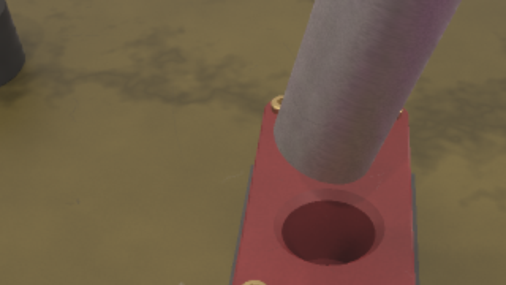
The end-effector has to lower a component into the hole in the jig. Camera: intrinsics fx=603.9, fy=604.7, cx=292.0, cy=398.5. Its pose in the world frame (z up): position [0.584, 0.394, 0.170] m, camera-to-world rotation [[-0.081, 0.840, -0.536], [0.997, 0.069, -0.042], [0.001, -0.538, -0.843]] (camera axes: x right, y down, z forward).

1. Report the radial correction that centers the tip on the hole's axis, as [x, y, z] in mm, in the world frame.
[3.4, 2.3, 0.0]

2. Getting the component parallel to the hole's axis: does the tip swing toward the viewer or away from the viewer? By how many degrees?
Toward, 7°

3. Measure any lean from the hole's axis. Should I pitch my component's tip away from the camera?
No.

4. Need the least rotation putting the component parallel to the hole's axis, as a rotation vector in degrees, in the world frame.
[17, -7, 0]

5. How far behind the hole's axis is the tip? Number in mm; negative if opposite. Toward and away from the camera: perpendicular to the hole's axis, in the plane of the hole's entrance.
3

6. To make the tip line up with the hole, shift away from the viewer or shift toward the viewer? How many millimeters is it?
Toward, 3 mm

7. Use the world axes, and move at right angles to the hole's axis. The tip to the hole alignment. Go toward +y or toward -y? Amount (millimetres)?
+y, 2 mm

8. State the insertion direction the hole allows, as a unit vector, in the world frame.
[0.00, 0.00, -1.00]

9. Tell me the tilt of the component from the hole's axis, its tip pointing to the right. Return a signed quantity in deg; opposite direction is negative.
-17

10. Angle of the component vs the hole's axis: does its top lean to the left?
No

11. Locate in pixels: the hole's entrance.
[329, 225]

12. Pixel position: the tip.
[323, 142]

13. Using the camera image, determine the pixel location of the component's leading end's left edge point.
[273, 128]

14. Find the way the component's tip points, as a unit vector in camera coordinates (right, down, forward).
[-0.29, 0.39, 0.87]

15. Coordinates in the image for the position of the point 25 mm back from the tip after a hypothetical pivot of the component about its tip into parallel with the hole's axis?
[330, 20]
